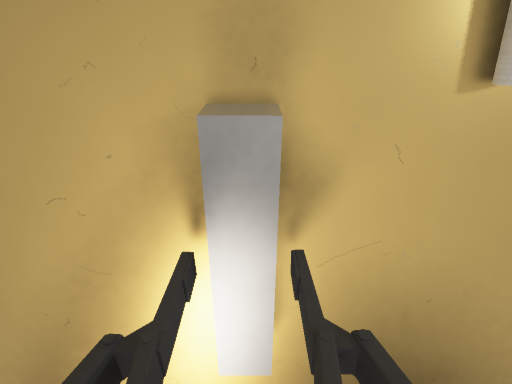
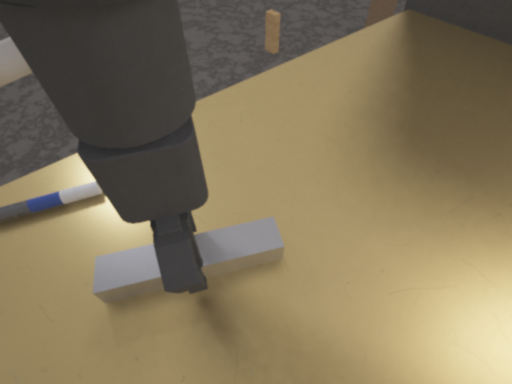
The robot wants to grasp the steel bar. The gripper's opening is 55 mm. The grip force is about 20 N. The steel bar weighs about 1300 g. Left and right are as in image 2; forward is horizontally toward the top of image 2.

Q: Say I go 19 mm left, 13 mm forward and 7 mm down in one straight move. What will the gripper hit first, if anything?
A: The steel bar
